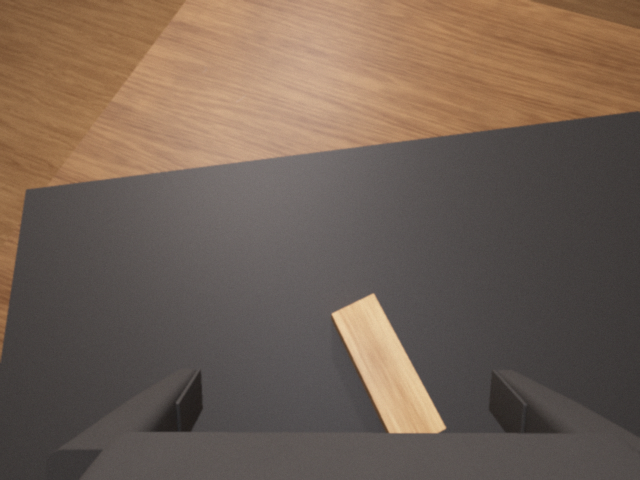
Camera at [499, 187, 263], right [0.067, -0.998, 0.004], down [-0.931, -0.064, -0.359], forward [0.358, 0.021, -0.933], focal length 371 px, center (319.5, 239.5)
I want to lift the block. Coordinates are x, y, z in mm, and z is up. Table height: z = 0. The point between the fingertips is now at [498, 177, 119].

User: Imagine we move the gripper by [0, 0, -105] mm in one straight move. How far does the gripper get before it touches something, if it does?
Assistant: About 96 mm

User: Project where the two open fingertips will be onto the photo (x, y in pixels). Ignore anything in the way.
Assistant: [251, 386] and [417, 386]
